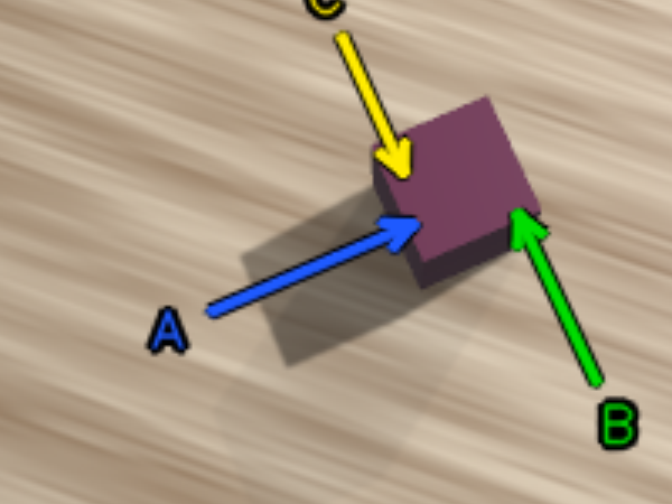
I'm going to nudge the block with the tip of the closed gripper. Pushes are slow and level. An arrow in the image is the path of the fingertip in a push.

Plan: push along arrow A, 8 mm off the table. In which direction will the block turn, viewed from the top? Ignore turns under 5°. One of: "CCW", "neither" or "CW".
neither
